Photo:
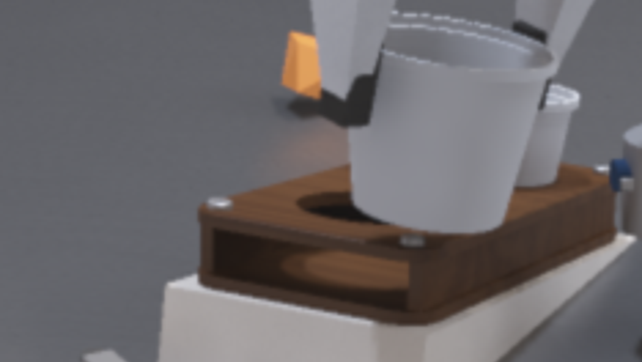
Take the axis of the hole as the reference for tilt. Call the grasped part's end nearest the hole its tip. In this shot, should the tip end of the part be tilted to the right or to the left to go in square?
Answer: It should be tilted to the right.
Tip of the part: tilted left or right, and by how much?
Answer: Left by 4°
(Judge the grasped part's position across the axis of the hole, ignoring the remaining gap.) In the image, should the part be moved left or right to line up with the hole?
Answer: Left
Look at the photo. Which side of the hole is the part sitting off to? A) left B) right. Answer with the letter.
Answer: B
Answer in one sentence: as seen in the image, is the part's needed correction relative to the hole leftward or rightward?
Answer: Its needed correction is leftward.
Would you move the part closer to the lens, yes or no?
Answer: No
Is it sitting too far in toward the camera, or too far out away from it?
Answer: Too far in toward the camera
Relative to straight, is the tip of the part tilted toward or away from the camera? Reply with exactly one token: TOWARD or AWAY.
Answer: AWAY
